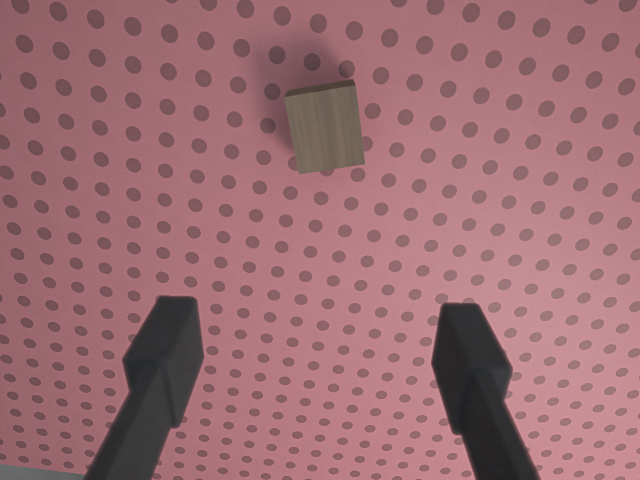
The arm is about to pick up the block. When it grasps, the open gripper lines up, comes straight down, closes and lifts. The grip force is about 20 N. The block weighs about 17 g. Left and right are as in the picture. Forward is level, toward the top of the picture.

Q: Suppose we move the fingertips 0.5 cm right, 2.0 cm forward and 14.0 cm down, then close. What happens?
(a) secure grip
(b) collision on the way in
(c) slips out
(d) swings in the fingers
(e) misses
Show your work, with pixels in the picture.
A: Open fingertips: (274, 125) and (388, 128)
Their height above the table: 0.8 cm
Way in: clear.
The fingers overlap it by 1.5 cm from their tips.
Width at the pads: 3.5 cm
Once gripped, the pads press on it about 5° from head-on.
Weight: about 17 g
Center of mass: (326, 126), 0.1 cm horizontally from the middle of where it's gripped
The pads can hold that.
Answer: a

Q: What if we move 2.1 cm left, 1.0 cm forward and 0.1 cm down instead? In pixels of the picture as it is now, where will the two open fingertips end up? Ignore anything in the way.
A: (110, 291) and (352, 297)
